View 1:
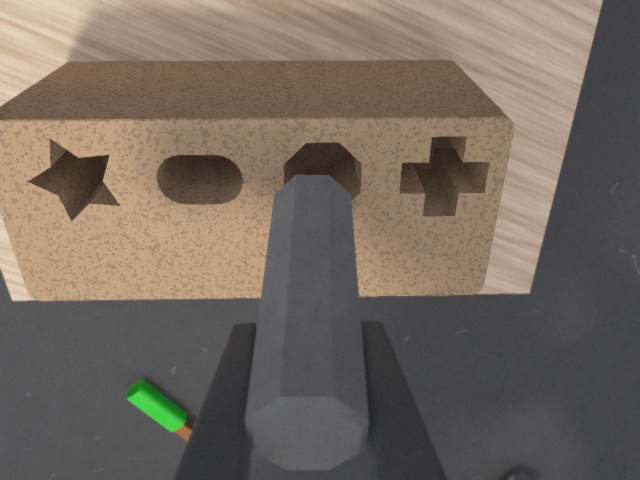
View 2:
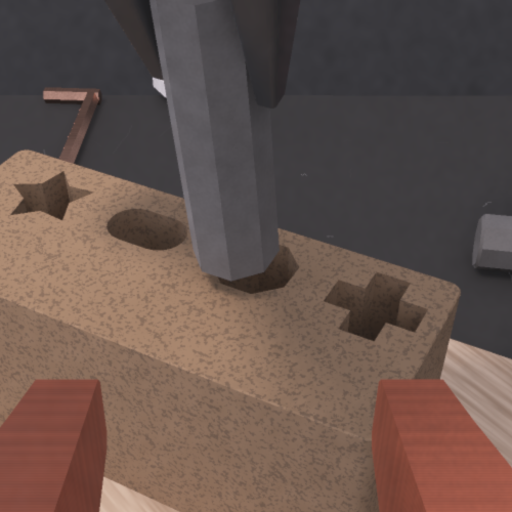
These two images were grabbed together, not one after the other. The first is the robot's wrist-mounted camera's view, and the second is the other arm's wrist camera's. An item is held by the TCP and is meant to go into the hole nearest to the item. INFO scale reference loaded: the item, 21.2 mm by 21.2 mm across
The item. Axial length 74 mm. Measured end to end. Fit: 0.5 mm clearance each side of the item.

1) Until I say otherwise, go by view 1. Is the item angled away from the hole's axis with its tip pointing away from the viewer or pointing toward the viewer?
toward

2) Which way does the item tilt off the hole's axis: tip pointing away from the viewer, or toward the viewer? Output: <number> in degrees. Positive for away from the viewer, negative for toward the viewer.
-6

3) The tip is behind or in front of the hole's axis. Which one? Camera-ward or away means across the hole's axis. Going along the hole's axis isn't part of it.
behind

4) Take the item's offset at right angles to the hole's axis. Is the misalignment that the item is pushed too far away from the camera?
Yes

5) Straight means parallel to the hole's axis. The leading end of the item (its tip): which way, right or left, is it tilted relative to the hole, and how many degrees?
Right, 2°
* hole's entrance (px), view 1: [322, 179]
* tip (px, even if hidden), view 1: [312, 205]
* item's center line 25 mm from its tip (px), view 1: [311, 261]
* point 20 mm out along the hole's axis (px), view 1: [324, 212]
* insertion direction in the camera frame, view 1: [-0.03, -0.52, 0.85]
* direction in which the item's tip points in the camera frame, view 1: [0.00, -0.60, 0.80]
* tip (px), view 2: [236, 253]
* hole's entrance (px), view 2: [255, 265]
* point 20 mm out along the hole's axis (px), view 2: [255, 203]
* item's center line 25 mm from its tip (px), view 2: [227, 176]
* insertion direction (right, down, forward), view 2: [0.02, 0.67, 0.74]
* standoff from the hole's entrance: 0.0064 m
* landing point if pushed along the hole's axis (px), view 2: [236, 272]
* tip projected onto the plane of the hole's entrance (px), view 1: [312, 195]

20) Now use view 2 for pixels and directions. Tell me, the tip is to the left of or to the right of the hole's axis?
left

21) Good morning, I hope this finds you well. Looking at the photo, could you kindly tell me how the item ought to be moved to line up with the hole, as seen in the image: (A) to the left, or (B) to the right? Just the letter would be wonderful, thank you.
B
